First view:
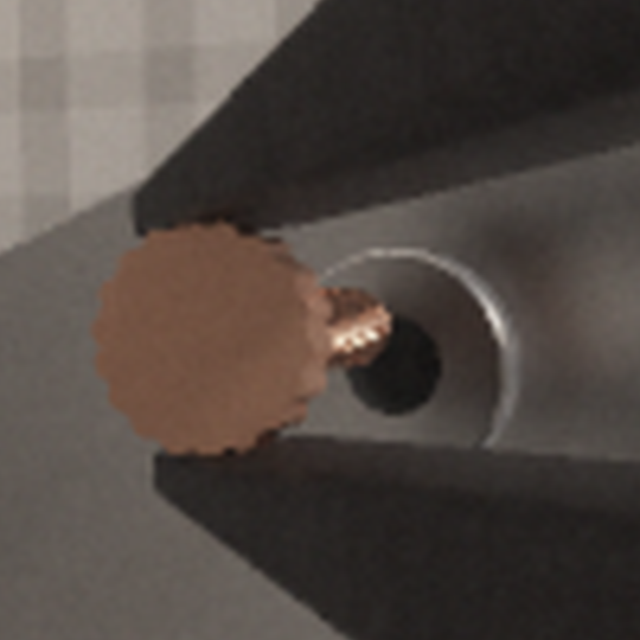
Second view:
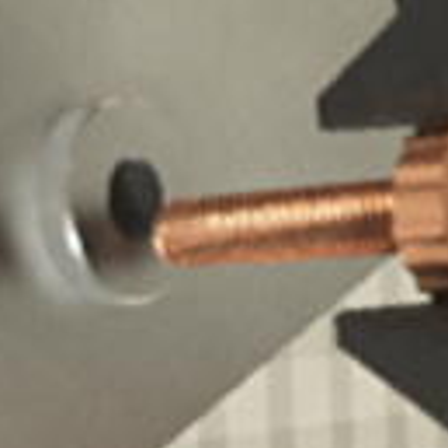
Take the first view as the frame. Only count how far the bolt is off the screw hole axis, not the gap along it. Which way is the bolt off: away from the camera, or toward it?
away
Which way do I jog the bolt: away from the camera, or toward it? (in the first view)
toward
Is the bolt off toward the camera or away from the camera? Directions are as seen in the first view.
away from the camera
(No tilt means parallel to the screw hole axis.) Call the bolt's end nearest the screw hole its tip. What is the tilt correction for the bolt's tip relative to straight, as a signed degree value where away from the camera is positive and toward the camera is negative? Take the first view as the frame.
-2.3°
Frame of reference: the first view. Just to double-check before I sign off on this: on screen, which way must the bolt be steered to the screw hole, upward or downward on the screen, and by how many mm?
Downward, 3 mm
